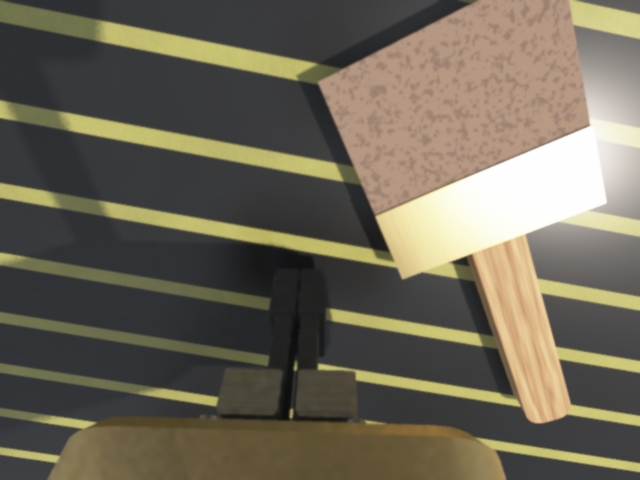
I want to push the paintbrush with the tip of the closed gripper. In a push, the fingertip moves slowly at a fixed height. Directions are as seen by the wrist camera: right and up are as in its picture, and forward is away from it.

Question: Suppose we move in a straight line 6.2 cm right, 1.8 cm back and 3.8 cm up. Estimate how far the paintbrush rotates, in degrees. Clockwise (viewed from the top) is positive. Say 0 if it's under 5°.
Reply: 26

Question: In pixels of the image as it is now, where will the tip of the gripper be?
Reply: [480, 189]

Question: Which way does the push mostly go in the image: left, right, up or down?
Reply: right

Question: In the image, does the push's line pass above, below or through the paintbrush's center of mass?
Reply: Above it

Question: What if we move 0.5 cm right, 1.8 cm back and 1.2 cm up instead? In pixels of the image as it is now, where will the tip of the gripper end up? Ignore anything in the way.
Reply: [314, 264]

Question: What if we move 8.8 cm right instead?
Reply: [526, 292]
